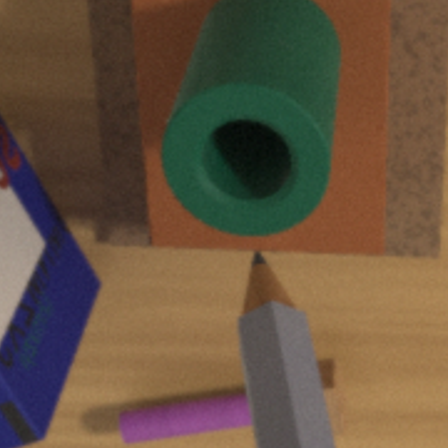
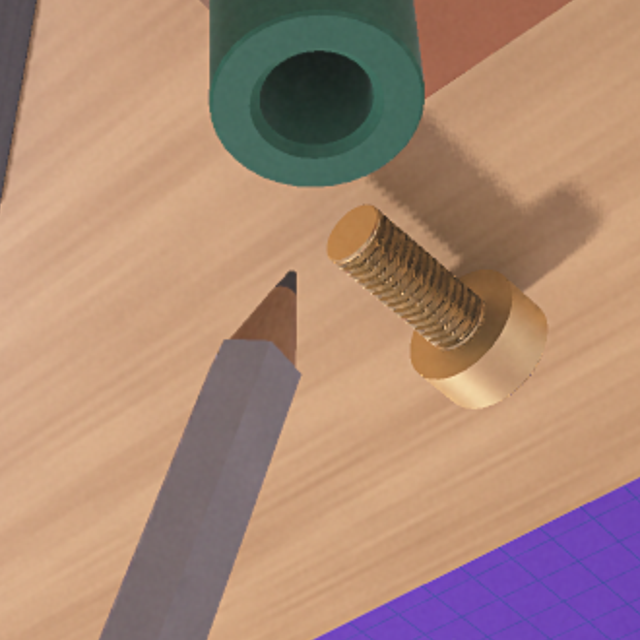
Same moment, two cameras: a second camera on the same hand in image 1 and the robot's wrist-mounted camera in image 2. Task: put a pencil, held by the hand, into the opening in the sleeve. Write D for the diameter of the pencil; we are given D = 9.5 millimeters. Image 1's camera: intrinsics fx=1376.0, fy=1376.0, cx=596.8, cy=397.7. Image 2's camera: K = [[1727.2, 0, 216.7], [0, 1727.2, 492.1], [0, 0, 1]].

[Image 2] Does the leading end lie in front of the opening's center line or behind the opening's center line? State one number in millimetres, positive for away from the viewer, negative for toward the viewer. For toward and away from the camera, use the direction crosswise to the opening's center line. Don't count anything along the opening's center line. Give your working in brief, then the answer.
Image 2: leading end at (292, 273), opening at (316, 104)
Image 1: leading end at (257, 254), opening at (246, 163)
Let g be the gap along the axis, d the offset away from image 2's camera, and s the offset to the right in image 2
s ≈ -3.6 mm
In image 2 it looks 16.8 mm out along the axis: 0.6 g + 0.8 d + 0.01 s = 16.8
In image 1 it looks 11.1 mm out along the axis: 0.42 g - 0.83 d - 0.37 s = 11.1
Solving: g = 26.1 mm, d = 1.5 mm
Answer: +1.5
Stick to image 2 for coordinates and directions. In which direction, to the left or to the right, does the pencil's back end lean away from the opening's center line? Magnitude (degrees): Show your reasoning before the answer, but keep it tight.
Leading end at (292, 273)
30 mm back along its center line: (213, 481)
If it were straight, that would be at (301, 494)
The difference has a component of 87.8 px to the left
At about 10.85 px/mm, that's 87.8 / 10.85 = 8.1 mm
Its back end leans asin(8.1 / 30) = 16° that way, so its leading end points to the right
Answer: left, 16 degrees
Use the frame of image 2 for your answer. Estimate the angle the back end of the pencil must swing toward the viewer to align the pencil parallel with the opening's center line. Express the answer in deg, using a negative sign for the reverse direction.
-2
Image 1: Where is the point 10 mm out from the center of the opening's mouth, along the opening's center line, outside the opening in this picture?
(240, 192)
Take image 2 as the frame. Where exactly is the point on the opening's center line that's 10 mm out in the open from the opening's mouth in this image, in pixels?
(320, 161)
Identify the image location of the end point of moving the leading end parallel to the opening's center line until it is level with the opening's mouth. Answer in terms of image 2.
(285, 116)
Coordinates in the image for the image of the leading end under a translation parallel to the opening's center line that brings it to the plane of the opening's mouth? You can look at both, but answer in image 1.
(272, 171)
